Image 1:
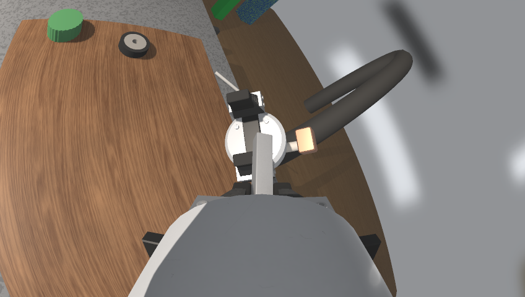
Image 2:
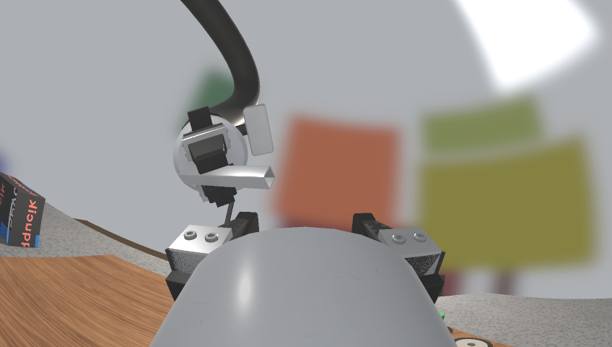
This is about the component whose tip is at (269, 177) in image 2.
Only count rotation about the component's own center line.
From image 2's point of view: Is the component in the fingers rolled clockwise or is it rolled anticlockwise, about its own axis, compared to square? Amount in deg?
17.2° anticlockwise

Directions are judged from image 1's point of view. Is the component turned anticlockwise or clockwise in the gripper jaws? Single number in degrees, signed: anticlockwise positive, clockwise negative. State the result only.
-17.2

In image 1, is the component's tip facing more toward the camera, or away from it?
away

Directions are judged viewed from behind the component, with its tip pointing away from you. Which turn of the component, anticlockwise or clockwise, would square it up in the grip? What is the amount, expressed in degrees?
17.2° anticlockwise

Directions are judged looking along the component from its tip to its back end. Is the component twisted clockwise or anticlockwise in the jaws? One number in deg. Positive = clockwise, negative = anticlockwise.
-17.2
